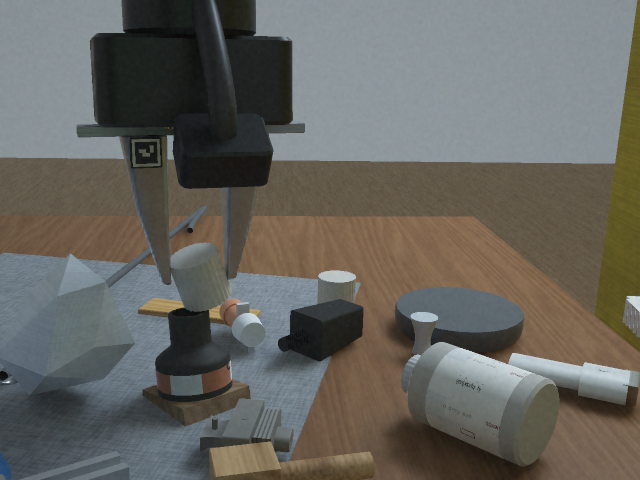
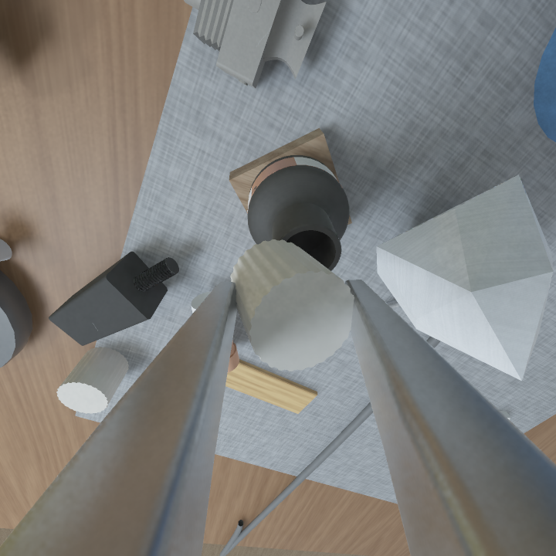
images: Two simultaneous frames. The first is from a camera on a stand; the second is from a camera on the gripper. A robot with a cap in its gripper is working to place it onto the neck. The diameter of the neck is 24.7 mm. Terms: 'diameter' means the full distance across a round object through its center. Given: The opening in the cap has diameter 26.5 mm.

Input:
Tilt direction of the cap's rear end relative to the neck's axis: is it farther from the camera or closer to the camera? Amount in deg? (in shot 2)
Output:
closer, 11°

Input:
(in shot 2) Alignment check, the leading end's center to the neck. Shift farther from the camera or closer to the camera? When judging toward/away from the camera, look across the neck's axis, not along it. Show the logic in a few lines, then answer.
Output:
Shot 2: leading end at [272, 280], neck at [308, 255]
Shot 1: leading end at [207, 297], neck at [188, 311]
Let g be the gap along the axis, d the offset away from shot 2's camera, and s the offset to the right in shot 2
s ≈ -14.2 mm
In shot 2 it looks 5.6 mm out along the axis: 0.56 g + 0.82 d + 0.1 s = 5.6
In shot 1 it looks 7.6 mm out along the axis: 0.97 g + 0.25 d - 0.07 s = 7.6
Solving: g = 5.6 mm, d = 4.7 mm
Answer: closer

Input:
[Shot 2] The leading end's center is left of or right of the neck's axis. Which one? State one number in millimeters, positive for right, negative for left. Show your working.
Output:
Leading end at [272, 280], neck at [308, 255]
Gap along the axis ≈ 5.6 mm
Pushed straight on, it lands at [271, 271]
Its miss has a component of 38.5 px left
Scale that way ≈ 2.71 px/mm
Offset = 38.5 / 2.71 = 14.2 mm
Answer: -14.2

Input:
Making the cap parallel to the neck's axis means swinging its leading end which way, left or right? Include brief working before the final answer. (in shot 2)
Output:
Leading end at [272, 280]
30 mm back along its center line: [305, 323]
If it were straight, that would be at [277, 346]
The difference has a component of 31.7 px right
At about 3.66 px/mm, that's 31.7 / 3.66 = 8.7 mm
Its rear end leans asin(8.7 / 30) = 17° that way, so its leading end points left
Answer: right

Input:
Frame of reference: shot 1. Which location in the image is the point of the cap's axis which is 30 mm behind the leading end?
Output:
[192, 256]

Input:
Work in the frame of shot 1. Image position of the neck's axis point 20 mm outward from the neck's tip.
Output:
[185, 279]

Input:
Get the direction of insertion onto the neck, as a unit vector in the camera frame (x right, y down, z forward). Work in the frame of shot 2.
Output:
[-0.06, -0.60, 0.80]

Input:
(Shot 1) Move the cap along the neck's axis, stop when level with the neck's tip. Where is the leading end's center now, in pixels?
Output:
[208, 306]
